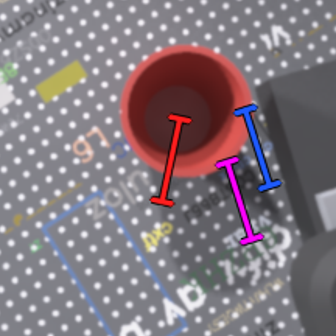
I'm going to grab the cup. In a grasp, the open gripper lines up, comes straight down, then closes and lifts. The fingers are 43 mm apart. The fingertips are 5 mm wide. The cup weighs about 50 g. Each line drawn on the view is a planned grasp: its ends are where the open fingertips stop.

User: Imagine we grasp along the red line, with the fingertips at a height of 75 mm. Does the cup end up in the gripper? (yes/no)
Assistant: yes
